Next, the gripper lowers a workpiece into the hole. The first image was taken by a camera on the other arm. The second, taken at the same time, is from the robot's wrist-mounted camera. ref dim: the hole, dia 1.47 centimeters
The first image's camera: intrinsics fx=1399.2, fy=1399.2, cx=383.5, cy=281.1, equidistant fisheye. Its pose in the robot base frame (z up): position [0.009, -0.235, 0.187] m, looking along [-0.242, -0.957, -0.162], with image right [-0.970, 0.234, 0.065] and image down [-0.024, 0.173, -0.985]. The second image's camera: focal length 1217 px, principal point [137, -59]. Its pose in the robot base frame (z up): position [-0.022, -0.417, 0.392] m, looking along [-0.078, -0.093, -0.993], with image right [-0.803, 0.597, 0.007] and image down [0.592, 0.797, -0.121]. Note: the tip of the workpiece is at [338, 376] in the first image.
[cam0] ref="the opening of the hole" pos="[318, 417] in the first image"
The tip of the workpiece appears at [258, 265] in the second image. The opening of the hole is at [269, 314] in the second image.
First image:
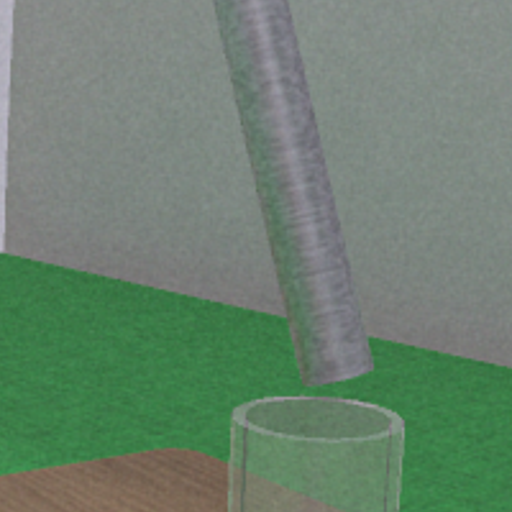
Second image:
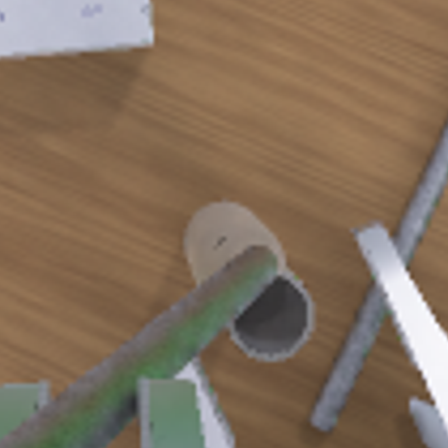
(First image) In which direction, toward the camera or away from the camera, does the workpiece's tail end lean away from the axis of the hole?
away
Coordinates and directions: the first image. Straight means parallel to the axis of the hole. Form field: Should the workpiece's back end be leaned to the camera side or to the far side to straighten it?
The back end should be leaned 5° to the camera side.
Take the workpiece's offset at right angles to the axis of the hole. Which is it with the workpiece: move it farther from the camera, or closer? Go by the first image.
Move it closer to the camera, 10 mm.
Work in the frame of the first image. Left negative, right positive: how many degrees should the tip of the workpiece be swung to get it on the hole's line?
-17°
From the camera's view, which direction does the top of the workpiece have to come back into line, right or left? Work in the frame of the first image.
Right
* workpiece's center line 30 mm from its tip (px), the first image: [273, 98]
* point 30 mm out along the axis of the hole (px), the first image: [336, 114]
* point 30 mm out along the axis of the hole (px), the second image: [290, 347]
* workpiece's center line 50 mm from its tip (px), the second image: [193, 322]
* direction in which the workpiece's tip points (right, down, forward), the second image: [0.29, 0.08, 0.95]
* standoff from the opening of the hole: 2 mm
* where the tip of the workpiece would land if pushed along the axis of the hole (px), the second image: [257, 263]
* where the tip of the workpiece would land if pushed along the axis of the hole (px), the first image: [337, 395]
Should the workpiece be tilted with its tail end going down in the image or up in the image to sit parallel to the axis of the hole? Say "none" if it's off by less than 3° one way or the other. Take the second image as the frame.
none
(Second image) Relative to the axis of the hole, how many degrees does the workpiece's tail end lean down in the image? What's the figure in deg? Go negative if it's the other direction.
2
